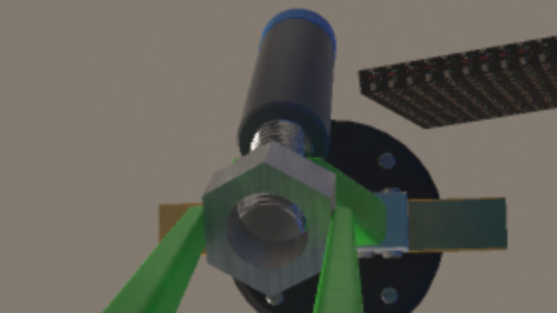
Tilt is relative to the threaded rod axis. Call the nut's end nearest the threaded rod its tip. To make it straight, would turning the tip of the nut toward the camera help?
Yes

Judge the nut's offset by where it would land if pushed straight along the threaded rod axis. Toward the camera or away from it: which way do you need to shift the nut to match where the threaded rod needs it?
Away

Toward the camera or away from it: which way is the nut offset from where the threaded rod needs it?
Toward

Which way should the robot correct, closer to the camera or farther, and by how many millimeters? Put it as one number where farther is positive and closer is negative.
+6.7 mm

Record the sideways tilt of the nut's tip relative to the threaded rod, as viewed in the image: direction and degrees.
Right, 4°
